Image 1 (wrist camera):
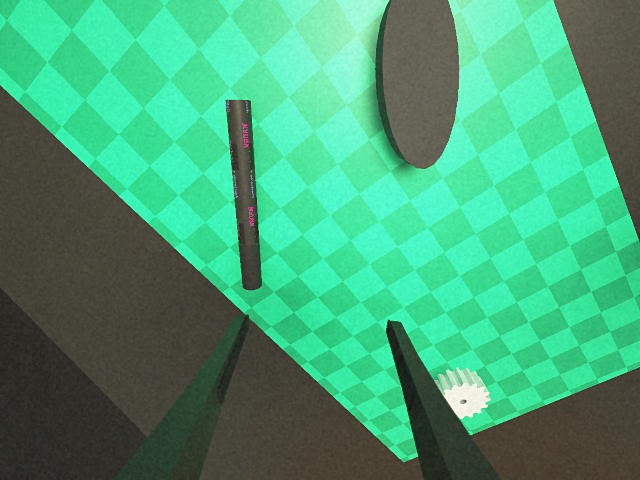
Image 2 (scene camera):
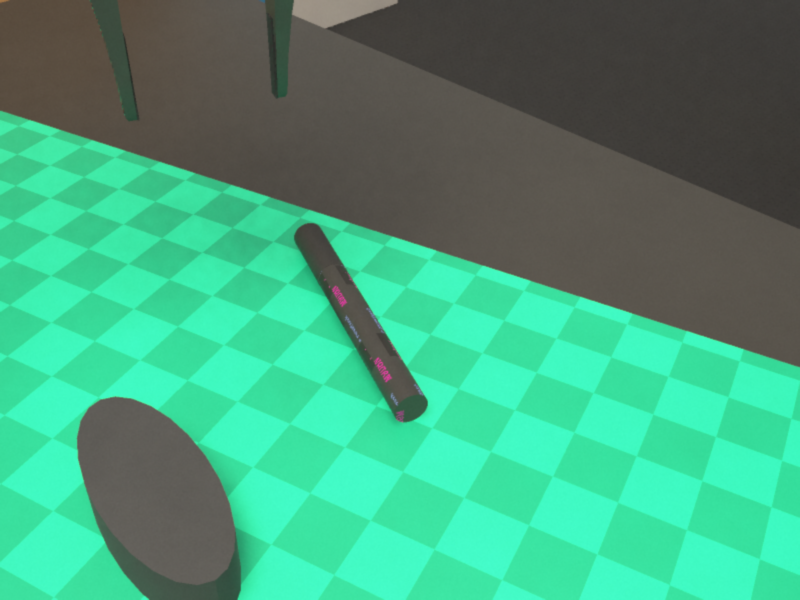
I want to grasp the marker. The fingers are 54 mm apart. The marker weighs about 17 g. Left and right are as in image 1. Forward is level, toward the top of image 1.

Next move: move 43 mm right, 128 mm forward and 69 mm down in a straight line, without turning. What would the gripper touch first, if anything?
Nothing
